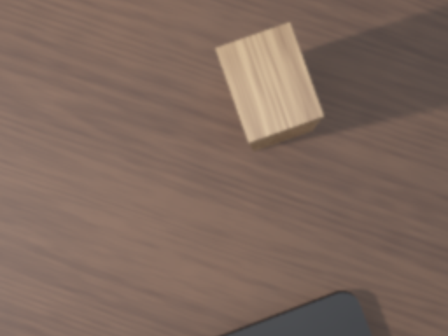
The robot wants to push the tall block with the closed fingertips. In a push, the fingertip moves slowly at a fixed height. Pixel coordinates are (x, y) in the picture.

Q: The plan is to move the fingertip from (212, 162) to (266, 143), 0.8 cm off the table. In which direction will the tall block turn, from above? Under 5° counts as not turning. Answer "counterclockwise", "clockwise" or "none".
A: counterclockwise

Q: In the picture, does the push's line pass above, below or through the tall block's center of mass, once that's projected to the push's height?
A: Below it
